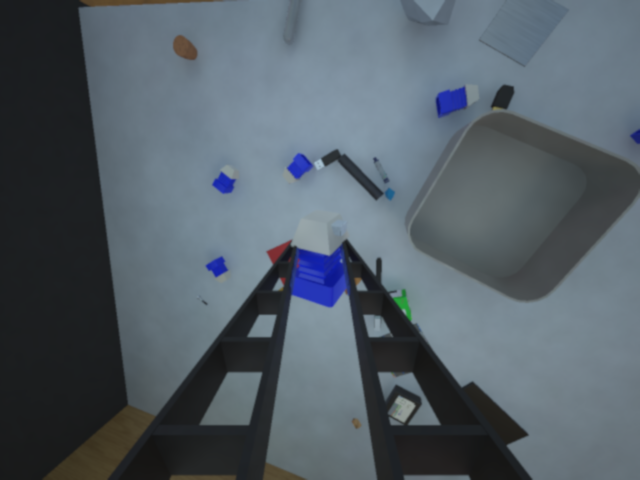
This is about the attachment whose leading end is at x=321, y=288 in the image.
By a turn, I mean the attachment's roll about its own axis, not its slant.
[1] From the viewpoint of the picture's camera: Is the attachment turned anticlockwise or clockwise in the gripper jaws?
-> Clockwise
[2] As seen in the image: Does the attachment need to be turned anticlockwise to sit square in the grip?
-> Yes
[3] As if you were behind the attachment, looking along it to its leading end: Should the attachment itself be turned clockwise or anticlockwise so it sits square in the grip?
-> Anticlockwise
